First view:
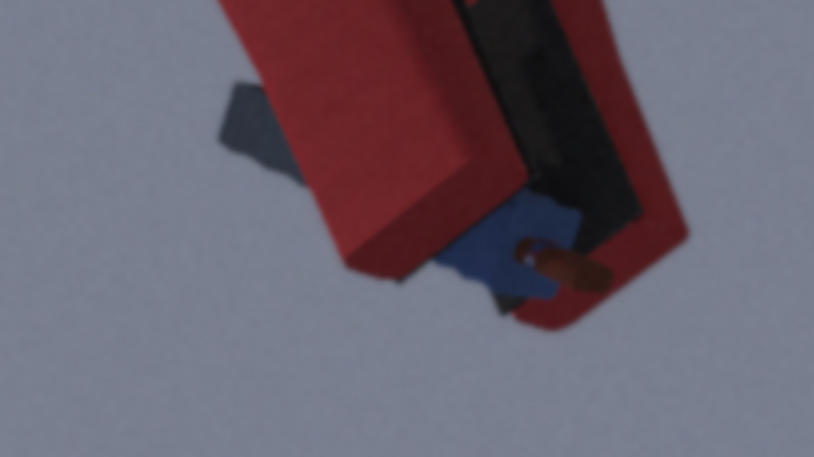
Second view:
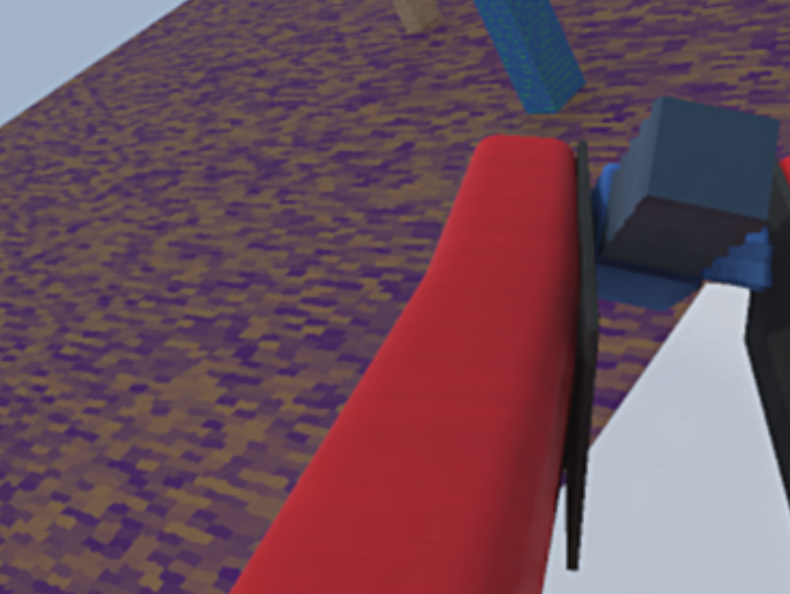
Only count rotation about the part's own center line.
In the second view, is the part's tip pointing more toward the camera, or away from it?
away

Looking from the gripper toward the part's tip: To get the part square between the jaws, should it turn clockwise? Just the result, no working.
no
